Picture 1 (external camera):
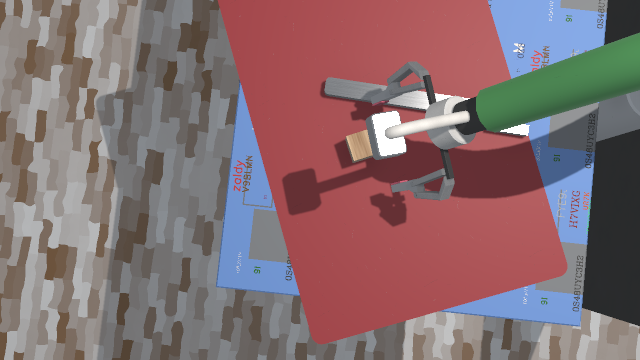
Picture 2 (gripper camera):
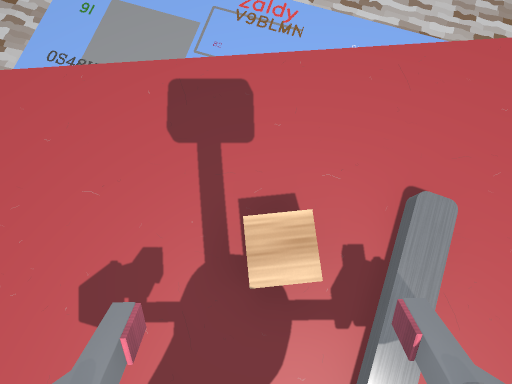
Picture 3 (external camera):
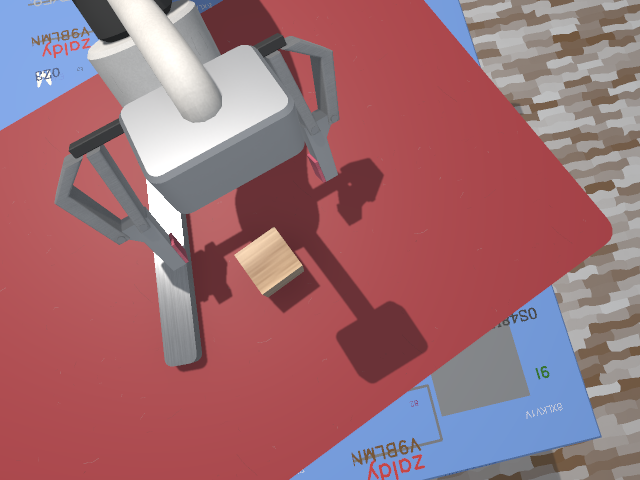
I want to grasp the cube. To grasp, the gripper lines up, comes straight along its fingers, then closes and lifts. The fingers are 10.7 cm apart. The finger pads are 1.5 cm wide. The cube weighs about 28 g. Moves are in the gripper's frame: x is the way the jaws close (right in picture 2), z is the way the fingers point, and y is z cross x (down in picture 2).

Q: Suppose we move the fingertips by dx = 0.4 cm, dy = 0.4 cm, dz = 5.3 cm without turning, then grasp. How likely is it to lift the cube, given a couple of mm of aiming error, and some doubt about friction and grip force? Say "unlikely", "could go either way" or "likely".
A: likely

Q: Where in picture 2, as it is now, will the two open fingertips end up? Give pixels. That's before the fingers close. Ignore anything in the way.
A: (179, 247) and (363, 244)

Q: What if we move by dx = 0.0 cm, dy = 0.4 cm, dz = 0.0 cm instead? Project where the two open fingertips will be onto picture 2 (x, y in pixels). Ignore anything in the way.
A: (145, 322) and (392, 318)

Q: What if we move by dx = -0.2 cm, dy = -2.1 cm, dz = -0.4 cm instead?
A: (128, 284) and (402, 280)
